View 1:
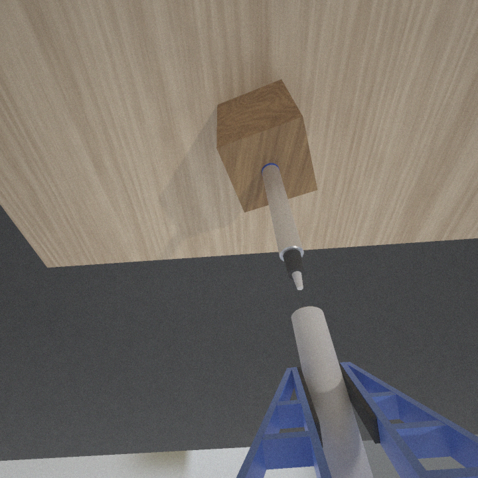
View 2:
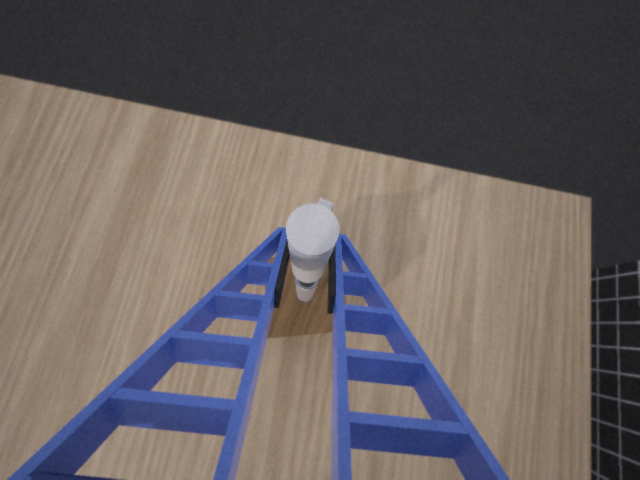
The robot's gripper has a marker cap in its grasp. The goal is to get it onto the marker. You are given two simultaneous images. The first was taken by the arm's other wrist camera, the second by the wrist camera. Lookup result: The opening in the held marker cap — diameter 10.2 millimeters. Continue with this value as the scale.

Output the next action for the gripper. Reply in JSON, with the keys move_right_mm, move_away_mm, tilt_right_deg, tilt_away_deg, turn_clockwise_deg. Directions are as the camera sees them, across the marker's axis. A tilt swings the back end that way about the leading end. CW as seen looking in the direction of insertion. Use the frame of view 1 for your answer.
{"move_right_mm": 0.0, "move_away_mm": 0.0, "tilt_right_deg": 0, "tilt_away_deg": 0, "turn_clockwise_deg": 0}
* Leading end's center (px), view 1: x=307, y=315
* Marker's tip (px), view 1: x=300, y=288
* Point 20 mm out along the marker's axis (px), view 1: x=310, y=329
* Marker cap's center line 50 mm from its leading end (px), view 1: x=346, y=471
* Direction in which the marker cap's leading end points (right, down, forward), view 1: [-0.03, -0.67, 0.74]
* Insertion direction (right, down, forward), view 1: [-0.03, -0.67, 0.74]
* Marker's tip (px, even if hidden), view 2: x=307, y=272
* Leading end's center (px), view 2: x=308, y=266
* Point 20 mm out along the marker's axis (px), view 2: x=308, y=264
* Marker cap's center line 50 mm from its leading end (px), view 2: x=312, y=234
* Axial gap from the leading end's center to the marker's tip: 13.4 mm
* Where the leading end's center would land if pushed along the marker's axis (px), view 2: x=307, y=272
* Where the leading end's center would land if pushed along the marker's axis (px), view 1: x=300, y=288
